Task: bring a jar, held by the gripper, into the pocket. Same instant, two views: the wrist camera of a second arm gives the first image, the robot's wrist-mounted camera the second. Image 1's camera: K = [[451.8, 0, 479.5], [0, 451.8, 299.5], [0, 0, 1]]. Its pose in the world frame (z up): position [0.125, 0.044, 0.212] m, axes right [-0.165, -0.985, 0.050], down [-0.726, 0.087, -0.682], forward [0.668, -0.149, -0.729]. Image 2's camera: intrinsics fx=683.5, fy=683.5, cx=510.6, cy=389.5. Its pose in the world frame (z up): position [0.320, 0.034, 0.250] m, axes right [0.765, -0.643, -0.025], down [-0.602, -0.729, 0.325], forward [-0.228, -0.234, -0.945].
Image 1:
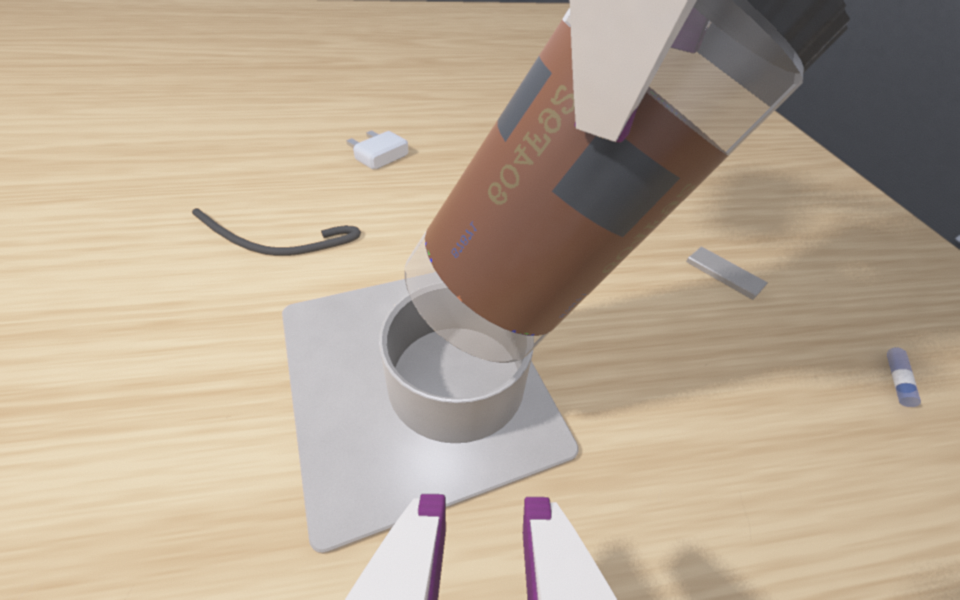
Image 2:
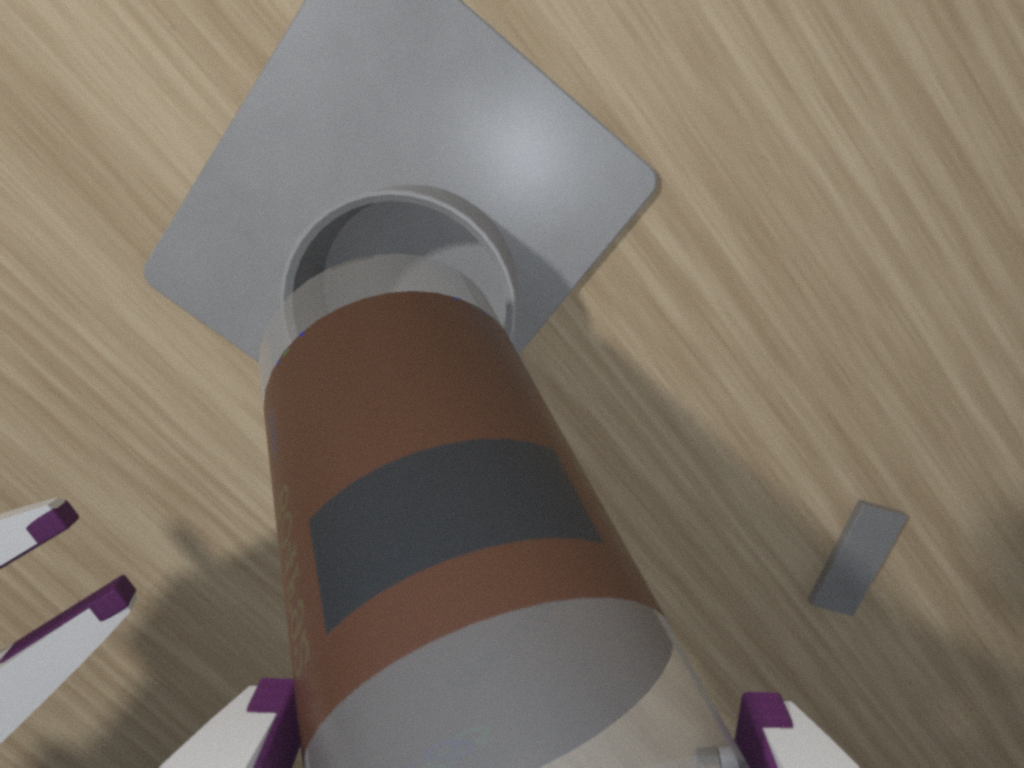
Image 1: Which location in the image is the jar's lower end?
[471, 302]

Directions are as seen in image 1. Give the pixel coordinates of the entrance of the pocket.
[457, 334]

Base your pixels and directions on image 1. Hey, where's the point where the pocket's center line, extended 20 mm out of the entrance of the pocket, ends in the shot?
[458, 305]

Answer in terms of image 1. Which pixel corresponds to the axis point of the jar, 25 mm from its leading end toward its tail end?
[503, 262]

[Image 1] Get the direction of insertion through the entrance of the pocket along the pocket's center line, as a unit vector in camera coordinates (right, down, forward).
[-0.05, 0.68, 0.73]

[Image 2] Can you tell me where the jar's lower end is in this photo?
[383, 355]

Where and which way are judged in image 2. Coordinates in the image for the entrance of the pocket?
[397, 313]

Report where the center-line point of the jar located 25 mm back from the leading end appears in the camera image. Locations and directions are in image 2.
[403, 414]

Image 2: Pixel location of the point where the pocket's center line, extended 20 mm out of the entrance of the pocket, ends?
[384, 328]

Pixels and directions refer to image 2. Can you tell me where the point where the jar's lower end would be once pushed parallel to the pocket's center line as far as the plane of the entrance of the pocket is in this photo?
[400, 333]

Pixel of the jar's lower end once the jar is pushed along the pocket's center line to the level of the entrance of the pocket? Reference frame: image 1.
[469, 339]

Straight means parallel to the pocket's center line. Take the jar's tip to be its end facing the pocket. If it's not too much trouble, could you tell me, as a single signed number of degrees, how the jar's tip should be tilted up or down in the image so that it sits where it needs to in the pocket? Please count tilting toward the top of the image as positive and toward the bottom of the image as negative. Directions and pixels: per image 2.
-22°

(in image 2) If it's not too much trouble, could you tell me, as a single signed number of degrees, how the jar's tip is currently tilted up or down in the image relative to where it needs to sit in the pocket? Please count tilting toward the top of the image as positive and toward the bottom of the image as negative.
+22°

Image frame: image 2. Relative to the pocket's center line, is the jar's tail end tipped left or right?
Right

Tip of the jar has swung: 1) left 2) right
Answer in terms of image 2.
1

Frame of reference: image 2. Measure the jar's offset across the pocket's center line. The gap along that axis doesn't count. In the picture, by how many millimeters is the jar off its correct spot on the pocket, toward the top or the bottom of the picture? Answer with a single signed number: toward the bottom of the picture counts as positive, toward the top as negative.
+6 mm

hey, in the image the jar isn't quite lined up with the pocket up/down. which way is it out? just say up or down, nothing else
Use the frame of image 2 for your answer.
down

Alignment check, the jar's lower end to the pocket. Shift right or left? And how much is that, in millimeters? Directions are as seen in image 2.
0 mm

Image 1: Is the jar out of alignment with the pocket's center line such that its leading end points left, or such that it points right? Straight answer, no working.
Left
